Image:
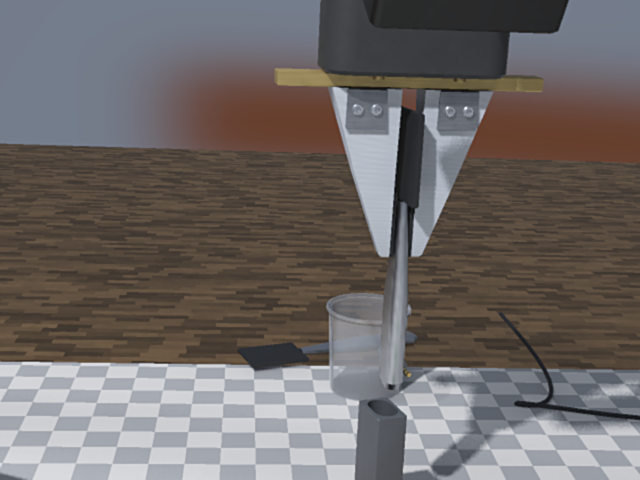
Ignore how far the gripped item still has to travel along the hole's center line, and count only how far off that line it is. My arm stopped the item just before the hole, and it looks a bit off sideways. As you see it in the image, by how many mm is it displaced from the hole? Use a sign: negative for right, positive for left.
-2.7 mm
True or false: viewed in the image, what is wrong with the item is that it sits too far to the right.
True
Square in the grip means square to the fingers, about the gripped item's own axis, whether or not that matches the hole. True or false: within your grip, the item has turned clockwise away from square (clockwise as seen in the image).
False
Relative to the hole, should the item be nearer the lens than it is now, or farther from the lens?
Nearer
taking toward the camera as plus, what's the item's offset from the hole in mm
-3.5 mm
